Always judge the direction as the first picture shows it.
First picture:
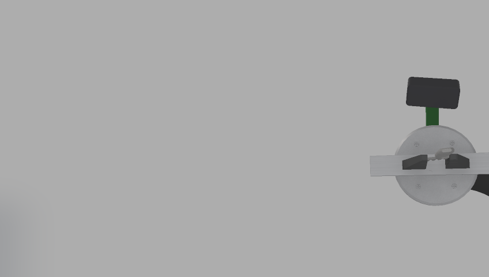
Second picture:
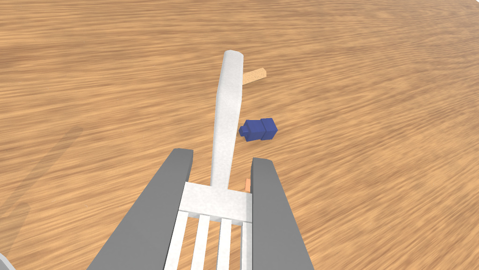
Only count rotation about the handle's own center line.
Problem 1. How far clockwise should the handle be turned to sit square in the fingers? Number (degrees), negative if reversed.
5

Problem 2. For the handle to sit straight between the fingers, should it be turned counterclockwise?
No
